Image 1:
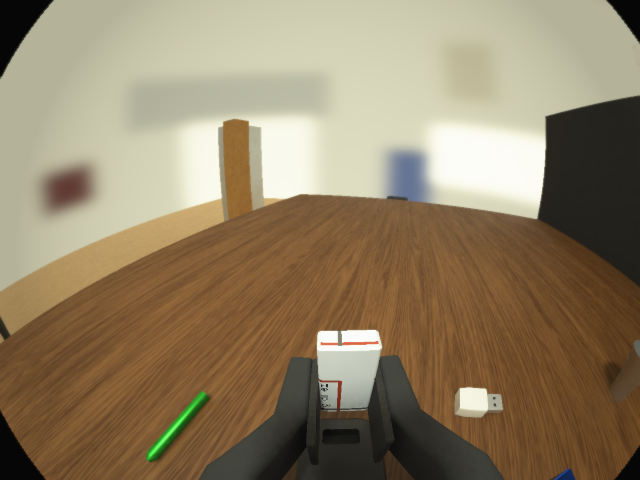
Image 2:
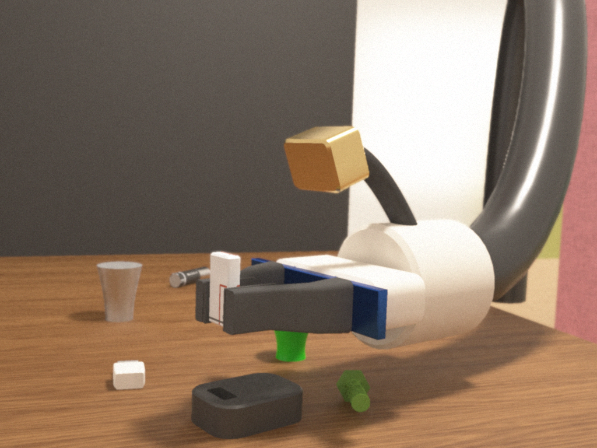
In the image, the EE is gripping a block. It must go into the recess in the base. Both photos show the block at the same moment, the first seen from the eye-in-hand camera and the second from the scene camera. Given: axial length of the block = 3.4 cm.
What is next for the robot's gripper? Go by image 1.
It's lined up and straight, so slide it straight in.
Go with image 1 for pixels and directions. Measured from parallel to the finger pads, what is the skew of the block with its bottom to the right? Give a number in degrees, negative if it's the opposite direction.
0
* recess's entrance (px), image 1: (341, 436)
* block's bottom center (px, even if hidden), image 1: (343, 403)
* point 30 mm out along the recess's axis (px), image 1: (343, 408)
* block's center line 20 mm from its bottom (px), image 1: (346, 370)
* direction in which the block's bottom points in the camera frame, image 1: [0.00, 0.93, 0.35]
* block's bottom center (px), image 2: (223, 324)
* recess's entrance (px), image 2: (221, 393)
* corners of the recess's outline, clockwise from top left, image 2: (205, 389), (220, 386), (238, 397), (223, 400)
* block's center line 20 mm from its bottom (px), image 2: (224, 283)
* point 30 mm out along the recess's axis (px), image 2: (223, 332)
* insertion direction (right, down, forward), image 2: [-0.03, 0.99, 0.10]
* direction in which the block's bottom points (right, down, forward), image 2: [-0.03, 0.99, 0.10]
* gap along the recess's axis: 34.1 mm
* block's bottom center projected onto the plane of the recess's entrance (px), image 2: (222, 393)
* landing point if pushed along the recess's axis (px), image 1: (340, 436)
